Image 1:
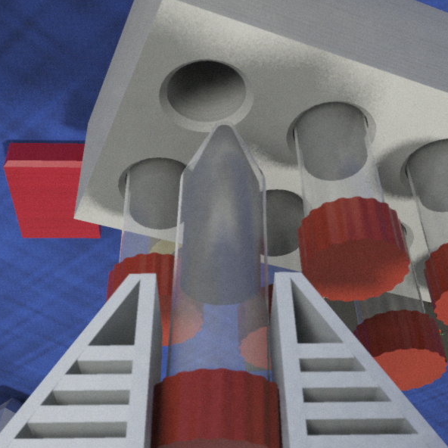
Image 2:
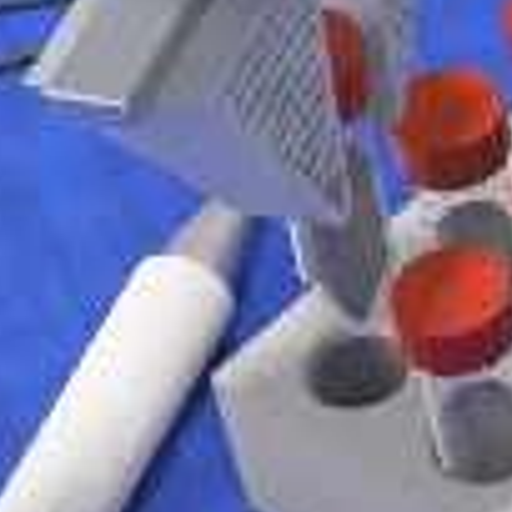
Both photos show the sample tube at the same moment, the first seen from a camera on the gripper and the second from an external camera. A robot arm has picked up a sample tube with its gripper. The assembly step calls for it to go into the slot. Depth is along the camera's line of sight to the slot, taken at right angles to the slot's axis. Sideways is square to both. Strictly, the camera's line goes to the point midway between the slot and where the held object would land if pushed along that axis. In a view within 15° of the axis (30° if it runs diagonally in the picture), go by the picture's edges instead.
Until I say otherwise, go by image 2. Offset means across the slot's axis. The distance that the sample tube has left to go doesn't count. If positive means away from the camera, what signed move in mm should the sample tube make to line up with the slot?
-2.6 mm

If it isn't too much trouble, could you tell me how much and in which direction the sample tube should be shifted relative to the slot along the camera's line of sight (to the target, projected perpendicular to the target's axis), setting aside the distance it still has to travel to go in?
2.6 mm toward the camera

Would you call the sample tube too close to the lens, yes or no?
No

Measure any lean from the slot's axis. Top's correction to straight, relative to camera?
3.9° away from the camera.

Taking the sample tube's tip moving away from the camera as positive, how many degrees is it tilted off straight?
3.9°

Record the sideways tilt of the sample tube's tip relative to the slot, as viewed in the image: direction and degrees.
Left, 1.5°

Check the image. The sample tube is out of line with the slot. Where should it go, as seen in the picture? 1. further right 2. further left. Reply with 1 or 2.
2

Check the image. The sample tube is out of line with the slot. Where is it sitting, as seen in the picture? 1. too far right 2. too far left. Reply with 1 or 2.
1

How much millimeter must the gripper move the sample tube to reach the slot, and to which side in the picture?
2.0 mm to the left
